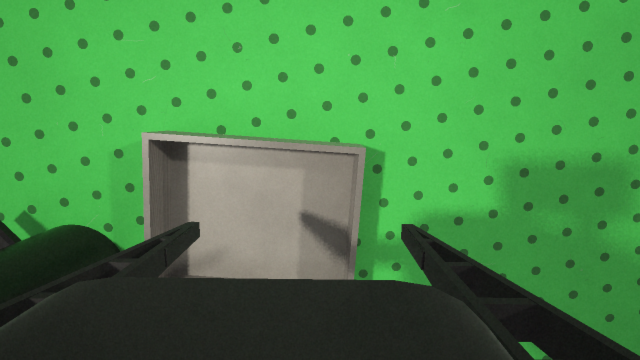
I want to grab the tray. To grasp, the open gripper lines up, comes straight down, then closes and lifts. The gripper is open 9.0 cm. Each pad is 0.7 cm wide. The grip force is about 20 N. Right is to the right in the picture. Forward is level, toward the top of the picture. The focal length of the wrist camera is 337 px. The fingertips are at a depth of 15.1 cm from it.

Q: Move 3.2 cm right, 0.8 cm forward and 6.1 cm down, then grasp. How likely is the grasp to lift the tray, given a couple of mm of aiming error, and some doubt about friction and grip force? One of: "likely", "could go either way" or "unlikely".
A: could go either way

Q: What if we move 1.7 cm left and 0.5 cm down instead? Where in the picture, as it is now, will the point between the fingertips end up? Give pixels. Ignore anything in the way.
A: (263, 226)

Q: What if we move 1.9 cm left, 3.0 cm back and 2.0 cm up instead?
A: (249, 316)

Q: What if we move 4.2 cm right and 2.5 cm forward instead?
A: (397, 174)

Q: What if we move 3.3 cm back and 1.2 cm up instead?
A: (299, 313)
